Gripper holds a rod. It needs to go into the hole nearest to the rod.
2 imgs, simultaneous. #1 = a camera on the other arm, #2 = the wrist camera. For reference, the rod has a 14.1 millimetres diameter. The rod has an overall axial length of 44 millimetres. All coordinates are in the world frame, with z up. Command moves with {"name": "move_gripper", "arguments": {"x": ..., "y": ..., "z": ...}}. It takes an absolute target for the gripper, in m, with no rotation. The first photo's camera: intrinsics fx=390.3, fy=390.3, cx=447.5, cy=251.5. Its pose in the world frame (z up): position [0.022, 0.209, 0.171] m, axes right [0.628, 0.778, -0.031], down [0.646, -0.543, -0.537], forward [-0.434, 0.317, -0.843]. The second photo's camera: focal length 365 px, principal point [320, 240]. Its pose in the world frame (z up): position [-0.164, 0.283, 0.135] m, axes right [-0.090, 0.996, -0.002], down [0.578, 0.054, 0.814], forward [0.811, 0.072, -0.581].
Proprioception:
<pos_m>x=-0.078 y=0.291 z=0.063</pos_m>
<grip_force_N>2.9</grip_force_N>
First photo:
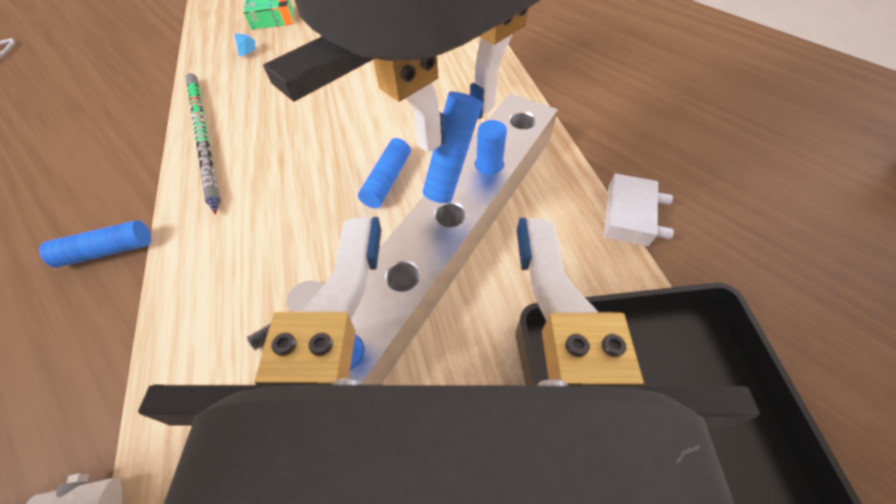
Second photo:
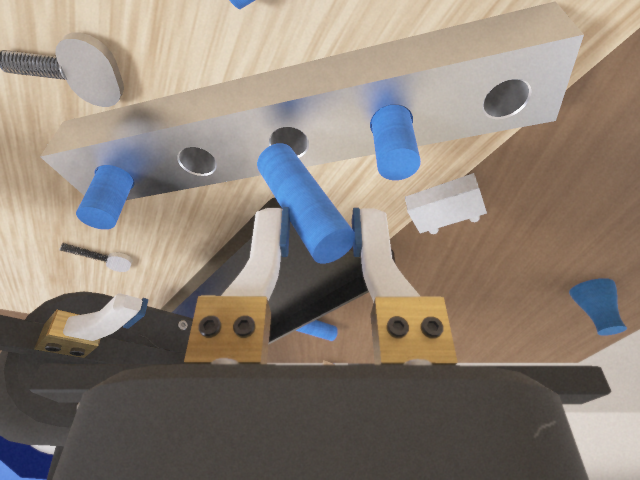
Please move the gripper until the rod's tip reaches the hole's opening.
{"name": "move_gripper", "arguments": {"x": -0.074, "y": 0.295, "z": 0.049}}

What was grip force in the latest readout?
2.9 N

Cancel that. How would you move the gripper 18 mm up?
{"name": "move_gripper", "arguments": {"x": -0.078, "y": 0.291, "z": 0.081}}
